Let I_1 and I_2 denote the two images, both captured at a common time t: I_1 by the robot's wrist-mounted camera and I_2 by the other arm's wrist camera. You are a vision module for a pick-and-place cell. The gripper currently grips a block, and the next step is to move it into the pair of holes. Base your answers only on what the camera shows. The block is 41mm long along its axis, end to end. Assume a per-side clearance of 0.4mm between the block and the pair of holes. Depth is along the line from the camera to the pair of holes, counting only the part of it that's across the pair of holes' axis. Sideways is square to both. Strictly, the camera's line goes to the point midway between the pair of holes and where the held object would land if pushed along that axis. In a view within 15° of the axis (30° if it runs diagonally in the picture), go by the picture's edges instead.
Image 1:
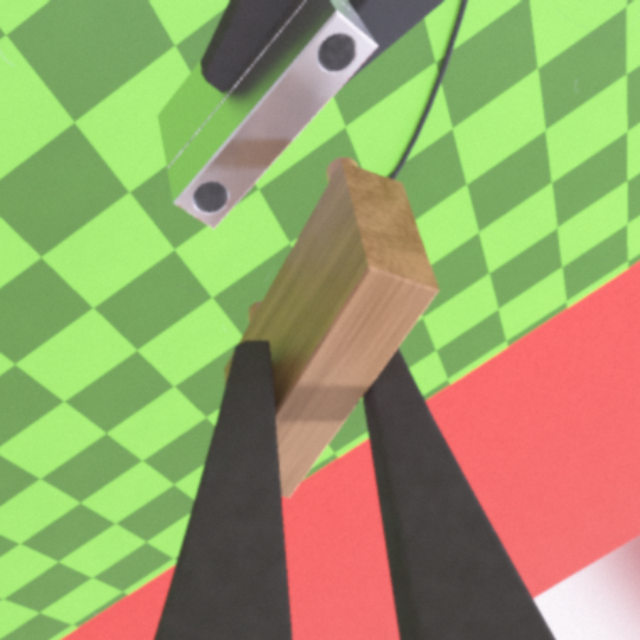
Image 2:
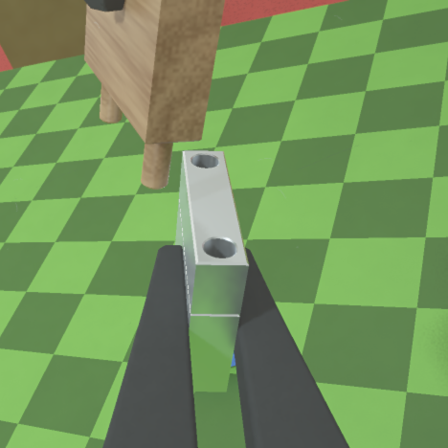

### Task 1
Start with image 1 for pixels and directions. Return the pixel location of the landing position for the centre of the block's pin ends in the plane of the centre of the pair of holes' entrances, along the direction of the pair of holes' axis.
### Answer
(294, 229)
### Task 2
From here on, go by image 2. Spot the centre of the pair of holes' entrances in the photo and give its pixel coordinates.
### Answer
(211, 199)
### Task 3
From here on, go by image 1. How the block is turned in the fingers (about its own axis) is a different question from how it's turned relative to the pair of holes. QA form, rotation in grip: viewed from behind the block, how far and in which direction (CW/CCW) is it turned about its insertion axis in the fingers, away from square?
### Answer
23° CW
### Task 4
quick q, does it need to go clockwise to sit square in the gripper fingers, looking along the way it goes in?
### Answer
no
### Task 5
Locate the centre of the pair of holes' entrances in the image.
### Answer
(270, 129)
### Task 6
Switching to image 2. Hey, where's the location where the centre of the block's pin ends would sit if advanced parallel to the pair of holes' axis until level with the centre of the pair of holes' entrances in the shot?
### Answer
(130, 168)
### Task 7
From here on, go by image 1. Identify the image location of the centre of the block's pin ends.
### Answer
(299, 244)
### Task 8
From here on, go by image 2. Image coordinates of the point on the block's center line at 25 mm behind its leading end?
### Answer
(141, 31)
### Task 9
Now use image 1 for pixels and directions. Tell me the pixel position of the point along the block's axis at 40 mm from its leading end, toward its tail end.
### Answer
(323, 391)
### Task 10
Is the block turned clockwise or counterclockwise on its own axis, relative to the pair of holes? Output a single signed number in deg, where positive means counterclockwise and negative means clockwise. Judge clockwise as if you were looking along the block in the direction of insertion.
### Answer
17
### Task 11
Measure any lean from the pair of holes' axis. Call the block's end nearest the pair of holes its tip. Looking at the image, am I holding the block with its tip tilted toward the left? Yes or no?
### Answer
No
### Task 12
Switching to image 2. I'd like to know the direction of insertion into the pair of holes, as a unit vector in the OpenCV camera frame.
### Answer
[0.02, 0.76, 0.65]
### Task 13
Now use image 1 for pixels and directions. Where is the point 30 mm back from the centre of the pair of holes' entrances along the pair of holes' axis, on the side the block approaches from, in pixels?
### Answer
(305, 221)
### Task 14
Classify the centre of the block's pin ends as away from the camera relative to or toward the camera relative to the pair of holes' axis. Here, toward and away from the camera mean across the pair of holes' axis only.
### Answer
away
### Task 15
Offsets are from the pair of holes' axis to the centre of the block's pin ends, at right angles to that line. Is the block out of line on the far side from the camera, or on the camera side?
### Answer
On the far side from the camera, 20.9 mm.
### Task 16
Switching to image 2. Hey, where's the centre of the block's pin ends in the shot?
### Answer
(130, 149)
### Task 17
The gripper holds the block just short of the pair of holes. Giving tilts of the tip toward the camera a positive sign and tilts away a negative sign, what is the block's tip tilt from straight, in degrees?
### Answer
+4°
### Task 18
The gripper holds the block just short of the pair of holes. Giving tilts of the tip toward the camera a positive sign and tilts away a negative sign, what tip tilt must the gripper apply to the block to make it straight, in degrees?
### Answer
-4°
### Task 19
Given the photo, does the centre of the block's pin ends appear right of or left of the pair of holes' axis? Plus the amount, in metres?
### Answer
left, 0.0180 m
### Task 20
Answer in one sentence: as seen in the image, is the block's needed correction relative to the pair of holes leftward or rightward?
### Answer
Its needed correction is rightward.
